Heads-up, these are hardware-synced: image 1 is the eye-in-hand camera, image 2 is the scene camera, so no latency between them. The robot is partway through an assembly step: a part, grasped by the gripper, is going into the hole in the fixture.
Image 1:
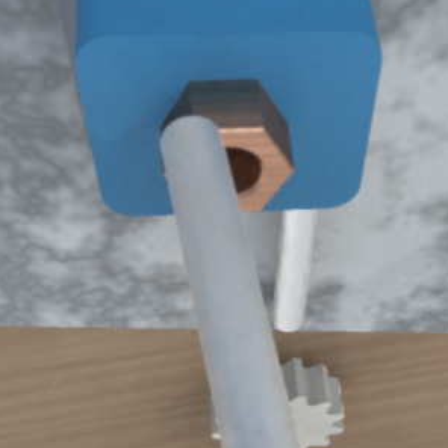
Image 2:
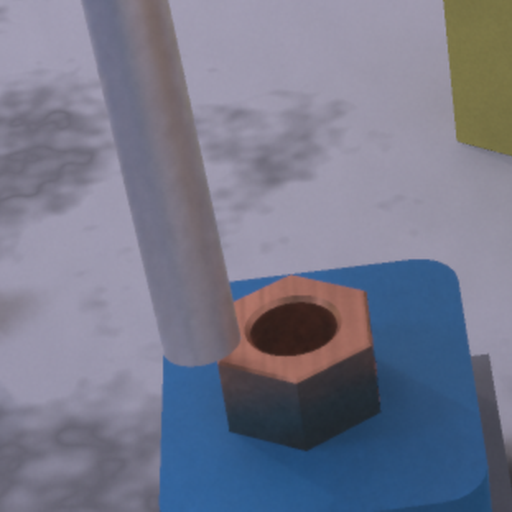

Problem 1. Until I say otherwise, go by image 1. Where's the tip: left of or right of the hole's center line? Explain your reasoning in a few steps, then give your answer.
Tip at (191, 141), hole at (229, 174)
Gap along the axis ≈ 3.8 mm
Pushed straight in, it lands at (189, 125)
Its miss has a component of 35.0 px left
Scale that way ≈ 5.65 px/mm
Offset = 35.0 / 5.65 = 6.2 mm
=> left
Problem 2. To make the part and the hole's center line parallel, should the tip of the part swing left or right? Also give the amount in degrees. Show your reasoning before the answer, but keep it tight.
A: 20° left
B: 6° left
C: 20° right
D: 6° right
Tip at (191, 141)
50 mm back along its center line: (246, 384)
If it were straight, that would be at (209, 397)
The difference has a component of 37.9 px right
At about 7.01 px/mm, that's 37.9 / 7.01 = 5.4 mm
Its rear end leans asin(5.4 / 50) = 6° that way, so its tip points left
=> D
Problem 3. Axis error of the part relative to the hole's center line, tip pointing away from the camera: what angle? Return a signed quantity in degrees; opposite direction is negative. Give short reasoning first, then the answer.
If it were straight, the part would be seen about 44° from end-on
It's seen about 42° from end-on
Its rear end leans 44 - 42 = 2° closer to the camera, so its tip points farther from the camera
=> 2
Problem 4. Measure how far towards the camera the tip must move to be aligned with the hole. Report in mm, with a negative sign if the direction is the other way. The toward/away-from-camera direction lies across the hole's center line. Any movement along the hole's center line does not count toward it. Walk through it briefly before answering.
Image 1: tip at (191, 141), hole at (229, 174)
Image 2: tip at (202, 344), hole at (293, 325)
Let g be the gap along the axis, d the offset away from image 1's camera, and s the offset to the right in image 1
s ≈ -6.2 mm
In image 1 it looks -5.8 mm out along the axis: 0.72 g + 0.69 d + 0.02 s = -5.8
In image 2 it looks -12.4 mm across the axis (right is positive): 1.0 d + 0.03 s = -12.4
Solving: g = 3.8 mm, d = -12.2 mm
=> -12.2
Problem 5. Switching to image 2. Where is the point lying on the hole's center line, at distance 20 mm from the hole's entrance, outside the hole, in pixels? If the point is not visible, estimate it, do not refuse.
(275, 207)
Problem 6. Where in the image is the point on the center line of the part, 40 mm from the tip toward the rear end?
(142, 80)
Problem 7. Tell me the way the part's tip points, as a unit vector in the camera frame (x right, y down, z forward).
[0.13, 0.89, 0.44]
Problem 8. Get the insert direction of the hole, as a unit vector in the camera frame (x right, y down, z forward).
[0.07, 0.85, 0.53]
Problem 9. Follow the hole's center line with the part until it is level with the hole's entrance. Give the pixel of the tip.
(206, 366)
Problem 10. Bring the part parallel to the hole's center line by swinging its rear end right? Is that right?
yes
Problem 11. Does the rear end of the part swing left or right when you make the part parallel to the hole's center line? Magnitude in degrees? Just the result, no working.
right, 2°
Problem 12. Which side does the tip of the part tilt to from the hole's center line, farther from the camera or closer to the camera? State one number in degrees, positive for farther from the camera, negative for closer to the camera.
-6
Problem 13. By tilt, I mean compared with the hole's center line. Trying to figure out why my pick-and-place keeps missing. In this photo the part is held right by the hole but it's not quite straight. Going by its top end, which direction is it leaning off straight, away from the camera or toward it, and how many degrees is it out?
Away from the camera, 6°
